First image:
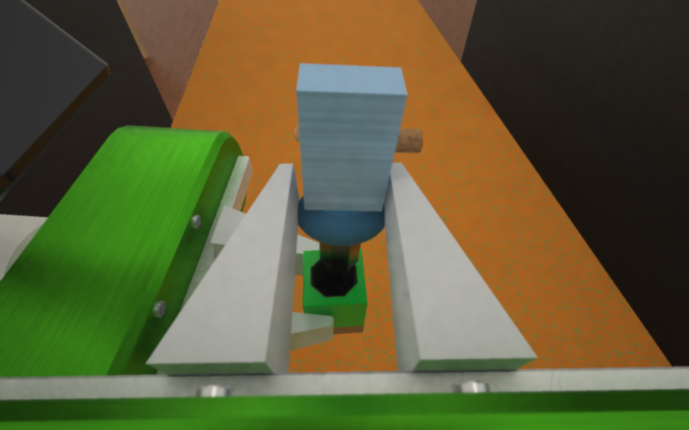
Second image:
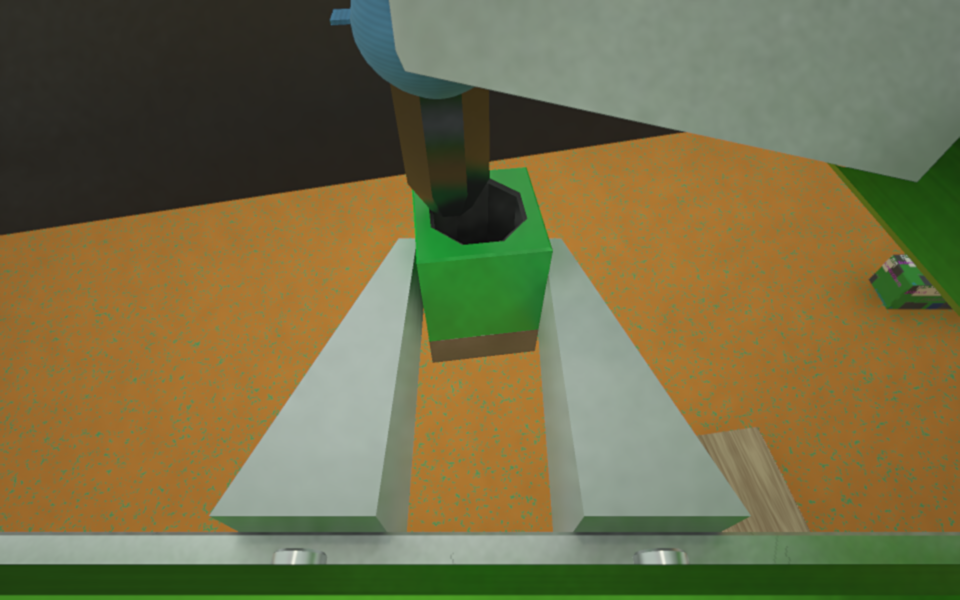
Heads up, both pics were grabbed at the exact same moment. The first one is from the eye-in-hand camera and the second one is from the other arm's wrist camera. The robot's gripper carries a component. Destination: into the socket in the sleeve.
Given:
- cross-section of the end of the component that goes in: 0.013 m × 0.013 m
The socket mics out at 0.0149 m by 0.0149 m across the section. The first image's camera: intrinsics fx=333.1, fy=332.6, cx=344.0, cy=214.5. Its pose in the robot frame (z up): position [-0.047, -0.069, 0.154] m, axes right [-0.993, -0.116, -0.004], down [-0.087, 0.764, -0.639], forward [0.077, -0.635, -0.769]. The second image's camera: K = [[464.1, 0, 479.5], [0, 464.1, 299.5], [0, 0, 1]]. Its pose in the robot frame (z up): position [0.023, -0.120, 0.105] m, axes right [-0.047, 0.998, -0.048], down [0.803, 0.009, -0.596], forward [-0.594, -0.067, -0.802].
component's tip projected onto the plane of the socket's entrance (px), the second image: [451, 204]
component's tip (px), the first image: [338, 263]
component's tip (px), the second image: [451, 203]
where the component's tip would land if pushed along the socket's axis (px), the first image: [338, 264]
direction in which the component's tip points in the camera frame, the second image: [0.02, 0.64, 0.77]
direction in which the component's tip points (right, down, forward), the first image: [-0.05, 0.62, 0.78]
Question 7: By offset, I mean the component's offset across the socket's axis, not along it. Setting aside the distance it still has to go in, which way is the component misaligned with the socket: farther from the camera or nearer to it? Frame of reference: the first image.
Farther
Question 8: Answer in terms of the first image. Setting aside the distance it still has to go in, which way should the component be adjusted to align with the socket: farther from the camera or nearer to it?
Nearer
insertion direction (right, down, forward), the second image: [0.00, 0.61, 0.79]
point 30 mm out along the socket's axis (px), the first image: [332, 226]
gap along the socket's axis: 0.0003 m
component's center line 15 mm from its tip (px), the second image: [443, 121]
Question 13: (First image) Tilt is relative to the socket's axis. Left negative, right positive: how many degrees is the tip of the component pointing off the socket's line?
-2°
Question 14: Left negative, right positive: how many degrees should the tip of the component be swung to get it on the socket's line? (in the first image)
2°
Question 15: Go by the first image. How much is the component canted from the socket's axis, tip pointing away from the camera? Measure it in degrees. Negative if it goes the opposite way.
-1
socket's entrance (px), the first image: [333, 275]
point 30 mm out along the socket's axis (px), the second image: [475, 16]
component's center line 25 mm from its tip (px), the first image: [341, 221]
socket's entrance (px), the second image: [476, 209]
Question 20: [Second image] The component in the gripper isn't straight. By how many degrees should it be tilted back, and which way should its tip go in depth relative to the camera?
2°, tip away from the camera
